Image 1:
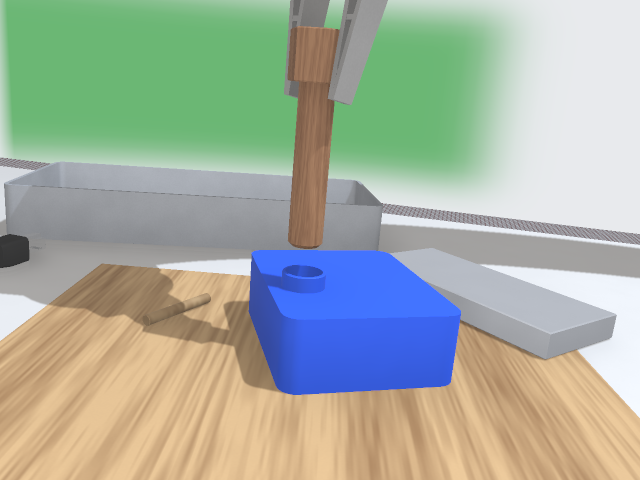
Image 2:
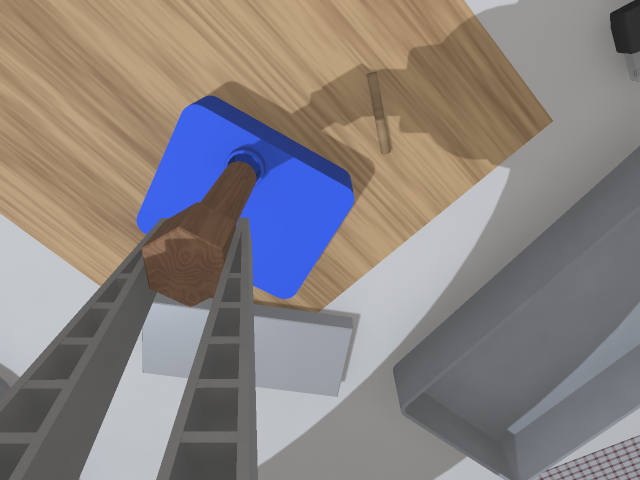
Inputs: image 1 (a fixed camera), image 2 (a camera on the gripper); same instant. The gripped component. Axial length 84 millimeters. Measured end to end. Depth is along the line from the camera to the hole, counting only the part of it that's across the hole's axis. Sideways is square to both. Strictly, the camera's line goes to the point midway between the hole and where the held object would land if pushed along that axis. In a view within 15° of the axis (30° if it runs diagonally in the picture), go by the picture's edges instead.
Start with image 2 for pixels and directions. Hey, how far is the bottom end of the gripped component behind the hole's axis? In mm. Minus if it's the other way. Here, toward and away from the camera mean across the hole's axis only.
-0.6

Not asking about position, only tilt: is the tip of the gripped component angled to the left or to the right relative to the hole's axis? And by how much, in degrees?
0°

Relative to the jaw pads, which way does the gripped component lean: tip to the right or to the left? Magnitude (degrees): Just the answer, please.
0°
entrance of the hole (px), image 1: (304, 271)
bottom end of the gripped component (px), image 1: (304, 245)
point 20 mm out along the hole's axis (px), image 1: (307, 224)
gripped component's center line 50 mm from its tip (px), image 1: (314, 121)
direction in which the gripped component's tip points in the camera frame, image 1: [-0.08, 0.96, 0.26]
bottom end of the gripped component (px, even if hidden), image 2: (240, 176)
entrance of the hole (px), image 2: (243, 170)
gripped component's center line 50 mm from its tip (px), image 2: (213, 220)
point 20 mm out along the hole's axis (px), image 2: (235, 183)
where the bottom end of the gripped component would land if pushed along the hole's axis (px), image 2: (244, 169)
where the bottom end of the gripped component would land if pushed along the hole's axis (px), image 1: (302, 270)

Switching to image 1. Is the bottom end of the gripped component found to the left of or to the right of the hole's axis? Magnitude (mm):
left, 0.6 mm

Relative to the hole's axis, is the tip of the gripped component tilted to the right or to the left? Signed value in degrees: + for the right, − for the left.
0
